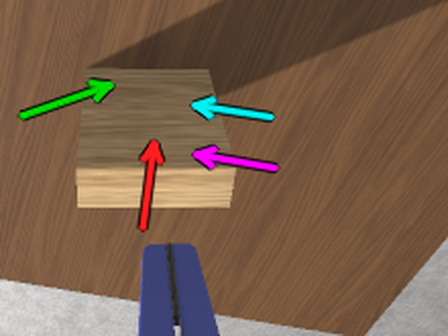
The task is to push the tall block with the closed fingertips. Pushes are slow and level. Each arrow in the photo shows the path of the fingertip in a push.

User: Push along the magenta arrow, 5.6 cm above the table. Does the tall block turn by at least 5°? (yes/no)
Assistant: no
